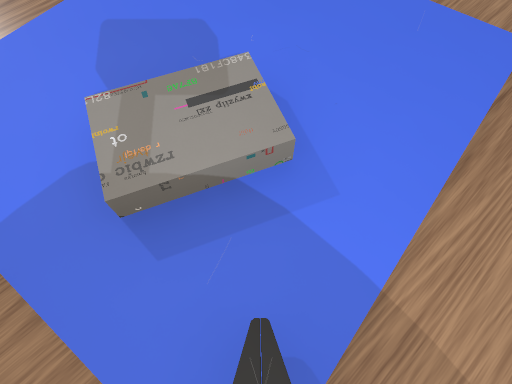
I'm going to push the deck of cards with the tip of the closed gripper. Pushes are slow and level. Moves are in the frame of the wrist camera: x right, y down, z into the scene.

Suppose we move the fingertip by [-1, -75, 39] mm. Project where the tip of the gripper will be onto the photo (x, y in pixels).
[256, 133]

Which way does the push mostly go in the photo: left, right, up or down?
up

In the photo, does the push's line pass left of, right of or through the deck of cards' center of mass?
Right of it

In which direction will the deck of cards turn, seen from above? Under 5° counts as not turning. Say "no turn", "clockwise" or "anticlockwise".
anticlockwise

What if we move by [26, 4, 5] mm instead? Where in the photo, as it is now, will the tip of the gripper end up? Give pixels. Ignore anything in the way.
[327, 326]
